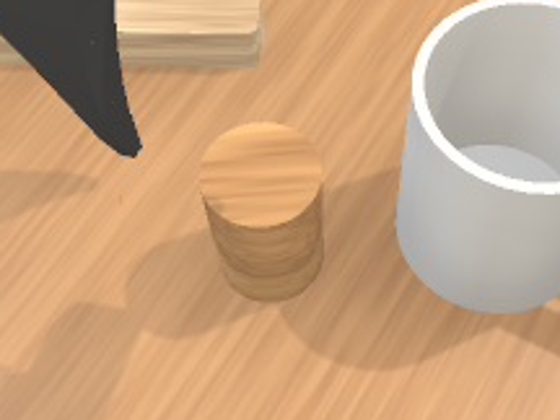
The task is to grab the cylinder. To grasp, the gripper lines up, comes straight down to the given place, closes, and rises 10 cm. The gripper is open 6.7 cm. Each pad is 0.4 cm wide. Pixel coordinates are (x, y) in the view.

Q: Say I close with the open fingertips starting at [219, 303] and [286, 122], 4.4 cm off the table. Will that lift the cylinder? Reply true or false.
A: true
